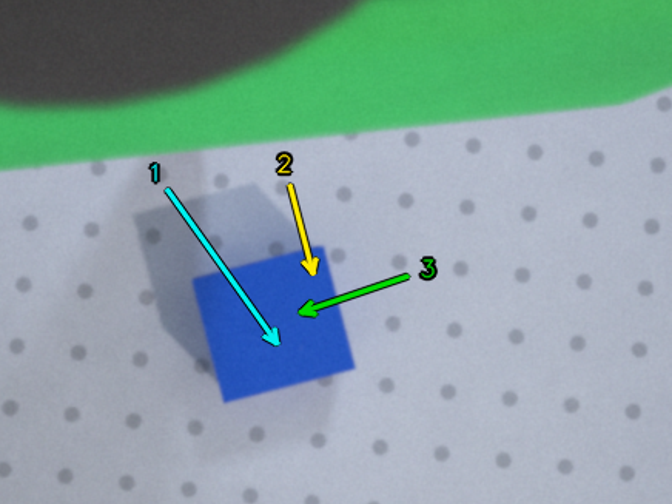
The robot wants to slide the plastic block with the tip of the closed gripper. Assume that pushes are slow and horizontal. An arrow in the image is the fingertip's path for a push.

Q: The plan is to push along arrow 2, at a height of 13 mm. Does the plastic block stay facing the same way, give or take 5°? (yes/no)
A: no
